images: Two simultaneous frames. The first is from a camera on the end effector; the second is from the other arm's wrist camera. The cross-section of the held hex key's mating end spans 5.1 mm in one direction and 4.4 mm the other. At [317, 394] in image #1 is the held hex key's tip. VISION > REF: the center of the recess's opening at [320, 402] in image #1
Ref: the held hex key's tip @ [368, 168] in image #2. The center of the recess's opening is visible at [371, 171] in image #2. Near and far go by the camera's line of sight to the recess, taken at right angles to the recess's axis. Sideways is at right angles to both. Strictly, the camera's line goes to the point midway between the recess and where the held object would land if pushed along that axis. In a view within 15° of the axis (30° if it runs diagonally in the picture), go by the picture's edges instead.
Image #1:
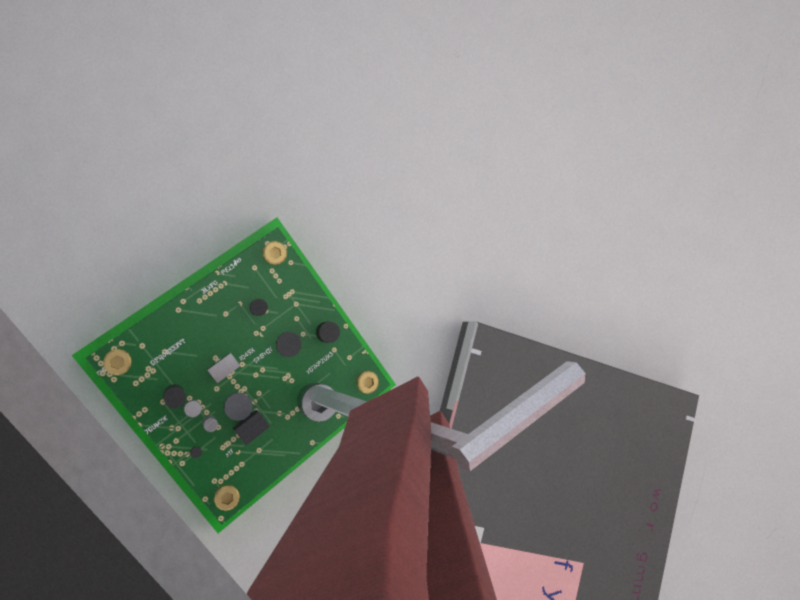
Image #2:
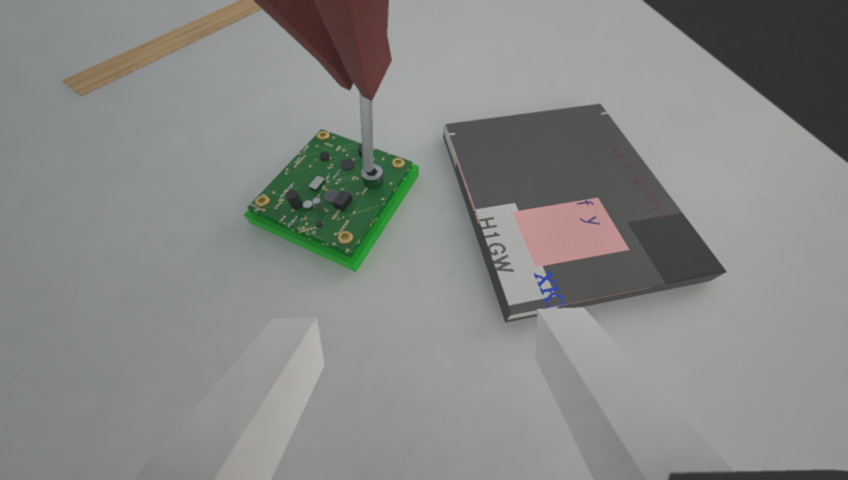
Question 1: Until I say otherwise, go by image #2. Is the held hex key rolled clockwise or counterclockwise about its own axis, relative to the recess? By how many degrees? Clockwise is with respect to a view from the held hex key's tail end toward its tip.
clockwise, 8°
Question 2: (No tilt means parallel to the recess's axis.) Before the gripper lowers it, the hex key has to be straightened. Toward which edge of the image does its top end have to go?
Left
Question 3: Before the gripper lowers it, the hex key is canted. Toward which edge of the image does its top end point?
Right
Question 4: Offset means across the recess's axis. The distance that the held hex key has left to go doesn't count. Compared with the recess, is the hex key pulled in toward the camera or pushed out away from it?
Pushed out
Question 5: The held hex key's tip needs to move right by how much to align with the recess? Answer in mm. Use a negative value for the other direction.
1
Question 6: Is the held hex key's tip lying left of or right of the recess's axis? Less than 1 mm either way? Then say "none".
left
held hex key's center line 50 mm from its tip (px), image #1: [401, 425]
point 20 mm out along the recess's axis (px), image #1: [340, 412]
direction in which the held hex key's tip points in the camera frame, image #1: [-0.46, 0.01, 0.89]
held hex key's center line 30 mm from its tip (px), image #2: [366, 116]
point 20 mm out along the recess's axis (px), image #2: [365, 139]
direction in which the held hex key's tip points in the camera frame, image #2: [-0.12, 0.54, 0.83]
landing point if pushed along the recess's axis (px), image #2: [368, 169]
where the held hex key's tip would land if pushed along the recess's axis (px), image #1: [317, 394]
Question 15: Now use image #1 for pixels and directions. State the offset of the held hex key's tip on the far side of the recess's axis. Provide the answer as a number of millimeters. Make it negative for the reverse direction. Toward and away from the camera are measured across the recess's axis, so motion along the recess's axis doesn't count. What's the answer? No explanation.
-2
